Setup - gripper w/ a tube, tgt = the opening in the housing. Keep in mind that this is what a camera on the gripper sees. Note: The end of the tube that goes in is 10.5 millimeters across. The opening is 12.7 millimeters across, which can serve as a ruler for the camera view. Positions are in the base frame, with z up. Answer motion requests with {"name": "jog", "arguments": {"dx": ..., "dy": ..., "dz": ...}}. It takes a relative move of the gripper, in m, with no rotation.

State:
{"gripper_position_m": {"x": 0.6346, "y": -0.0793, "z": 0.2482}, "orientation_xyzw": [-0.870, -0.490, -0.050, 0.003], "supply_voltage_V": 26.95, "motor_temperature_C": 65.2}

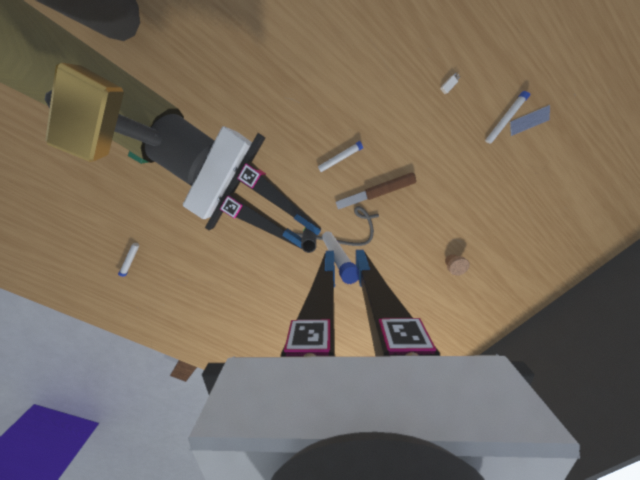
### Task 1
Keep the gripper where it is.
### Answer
{"name": "jog", "arguments": {"dx": 0.0000, "dy": 0.0000, "dz": 0.0000}}
